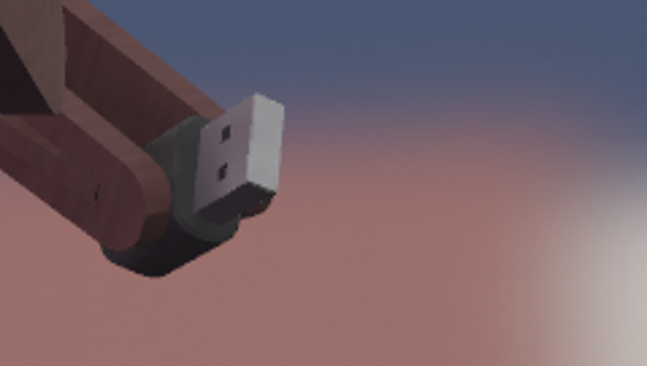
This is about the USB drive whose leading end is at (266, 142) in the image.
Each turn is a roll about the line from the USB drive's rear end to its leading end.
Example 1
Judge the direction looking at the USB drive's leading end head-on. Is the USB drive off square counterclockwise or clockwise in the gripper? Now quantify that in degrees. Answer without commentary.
clockwise, 32°
